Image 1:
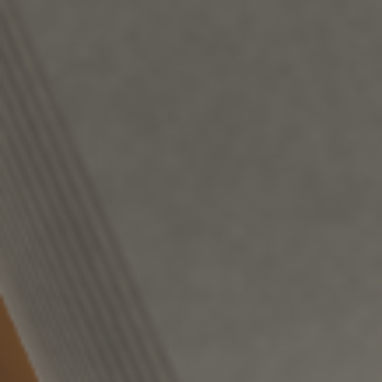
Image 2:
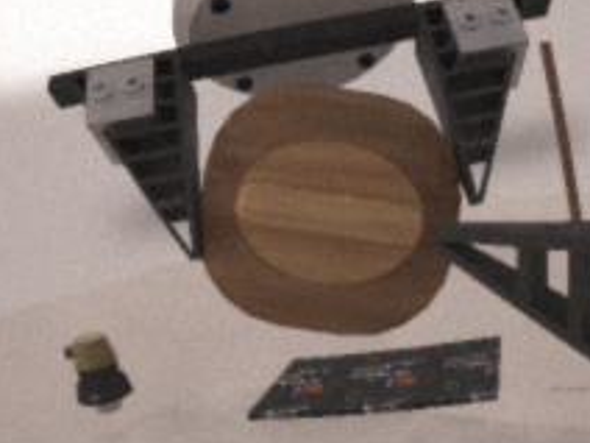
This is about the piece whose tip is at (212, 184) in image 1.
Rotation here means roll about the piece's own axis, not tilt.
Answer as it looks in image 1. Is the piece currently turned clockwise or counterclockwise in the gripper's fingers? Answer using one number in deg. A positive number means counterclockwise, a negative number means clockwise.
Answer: 20
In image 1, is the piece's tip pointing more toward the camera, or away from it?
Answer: away
